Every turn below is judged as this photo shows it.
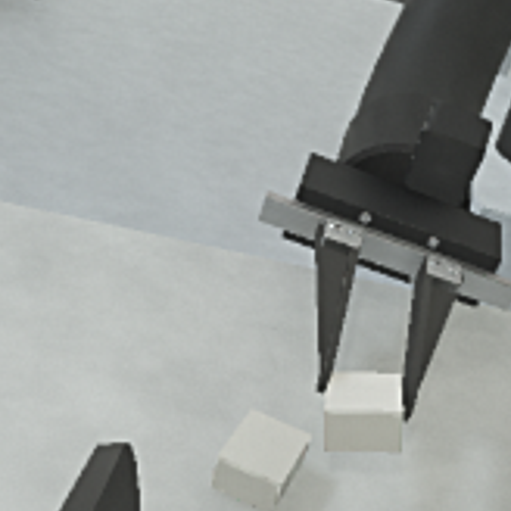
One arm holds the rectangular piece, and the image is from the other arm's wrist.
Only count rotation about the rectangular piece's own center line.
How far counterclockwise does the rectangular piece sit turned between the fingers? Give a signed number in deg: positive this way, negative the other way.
18.9
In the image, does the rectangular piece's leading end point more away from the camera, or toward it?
Toward
